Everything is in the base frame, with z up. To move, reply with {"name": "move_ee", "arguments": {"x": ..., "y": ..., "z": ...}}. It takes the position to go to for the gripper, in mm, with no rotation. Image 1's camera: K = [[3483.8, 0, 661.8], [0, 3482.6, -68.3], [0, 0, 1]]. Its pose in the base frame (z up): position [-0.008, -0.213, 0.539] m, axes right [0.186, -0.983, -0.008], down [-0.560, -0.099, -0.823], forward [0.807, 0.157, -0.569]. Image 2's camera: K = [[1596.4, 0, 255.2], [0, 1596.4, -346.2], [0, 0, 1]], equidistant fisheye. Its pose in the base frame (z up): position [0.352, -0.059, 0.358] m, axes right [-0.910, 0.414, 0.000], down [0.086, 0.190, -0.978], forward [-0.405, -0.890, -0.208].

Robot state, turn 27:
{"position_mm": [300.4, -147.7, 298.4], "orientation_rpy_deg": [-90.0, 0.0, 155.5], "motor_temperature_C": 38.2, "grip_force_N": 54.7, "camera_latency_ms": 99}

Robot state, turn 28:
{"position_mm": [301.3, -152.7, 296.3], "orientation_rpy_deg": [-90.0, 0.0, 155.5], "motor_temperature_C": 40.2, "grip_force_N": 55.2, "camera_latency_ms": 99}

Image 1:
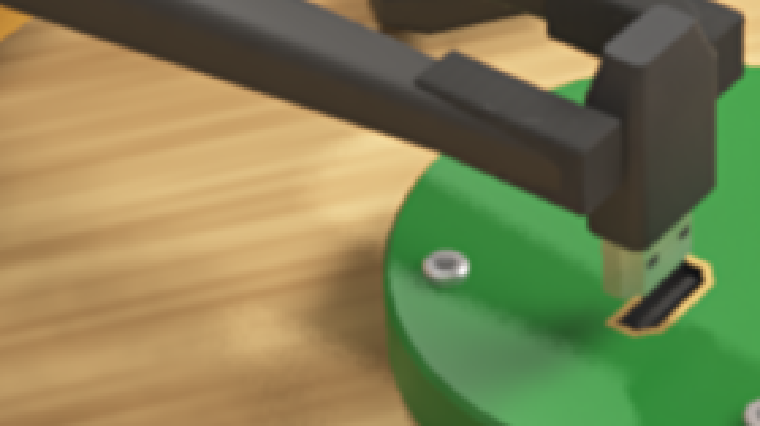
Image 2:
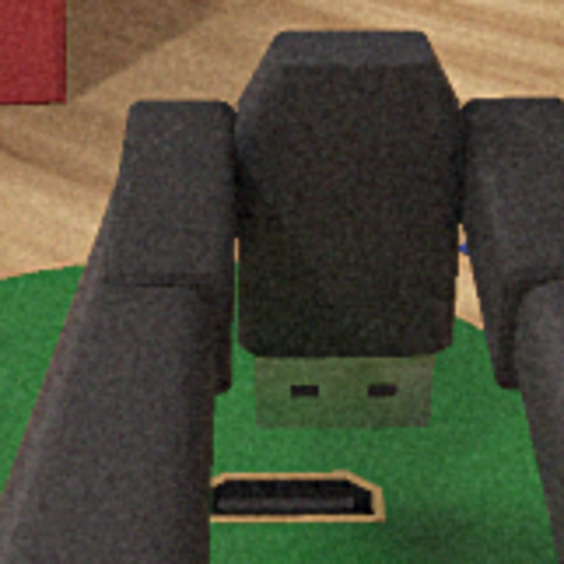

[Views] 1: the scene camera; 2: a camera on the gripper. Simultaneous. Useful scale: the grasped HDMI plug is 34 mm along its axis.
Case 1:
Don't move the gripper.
{"name": "move_ee", "arguments": {"x": 301.3, "y": -152.7, "z": 296.3}}
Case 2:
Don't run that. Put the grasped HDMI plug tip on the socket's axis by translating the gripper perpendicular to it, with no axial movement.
{"name": "move_ee", "arguments": {"x": 305.8, "y": -153.4, "z": 296.3}}
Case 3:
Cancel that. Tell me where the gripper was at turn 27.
[300.4, -147.7, 298.4]
